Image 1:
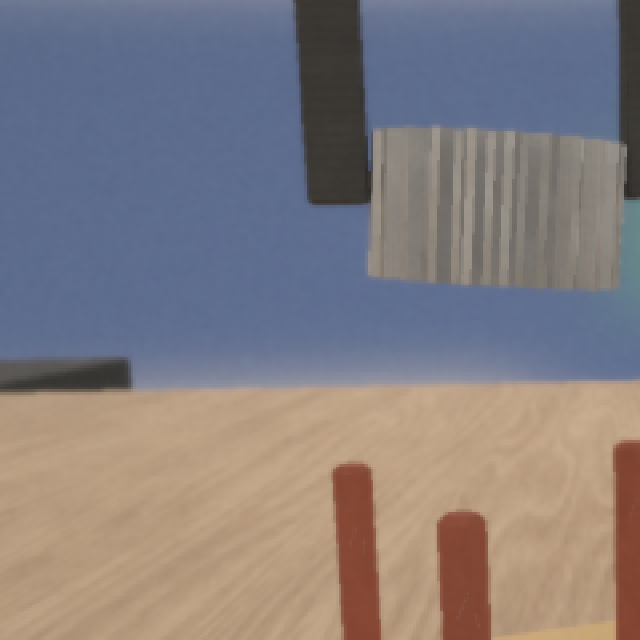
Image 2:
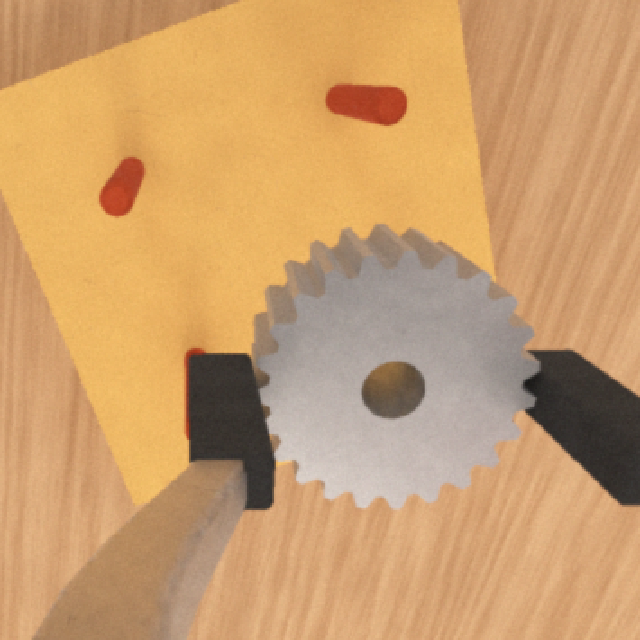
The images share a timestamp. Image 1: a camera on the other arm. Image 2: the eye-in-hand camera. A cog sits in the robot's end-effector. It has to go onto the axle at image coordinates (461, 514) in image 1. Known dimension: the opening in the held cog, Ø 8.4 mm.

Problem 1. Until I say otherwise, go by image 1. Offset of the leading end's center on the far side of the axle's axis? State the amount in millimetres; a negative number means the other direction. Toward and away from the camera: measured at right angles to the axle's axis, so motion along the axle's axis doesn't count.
34.2
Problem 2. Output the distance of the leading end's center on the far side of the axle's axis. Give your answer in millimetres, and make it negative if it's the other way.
34.2
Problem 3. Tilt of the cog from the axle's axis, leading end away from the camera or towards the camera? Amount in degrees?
away, 1.3°
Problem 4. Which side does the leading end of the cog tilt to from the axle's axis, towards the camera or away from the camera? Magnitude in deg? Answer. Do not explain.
away, 1.3°
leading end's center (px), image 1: x=493, y=281
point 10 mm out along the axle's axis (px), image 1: x=458, y=437
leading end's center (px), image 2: x=367, y=341
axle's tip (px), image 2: x=390, y=106
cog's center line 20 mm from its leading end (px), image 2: x=392, y=389
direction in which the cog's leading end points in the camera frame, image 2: [0.07, -0.40, 0.91]
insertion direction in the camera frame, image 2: [0.00, -0.43, 0.90]
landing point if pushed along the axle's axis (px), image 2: x=332, y=291
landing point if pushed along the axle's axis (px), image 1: x=499, y=473
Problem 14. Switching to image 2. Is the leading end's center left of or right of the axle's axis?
left
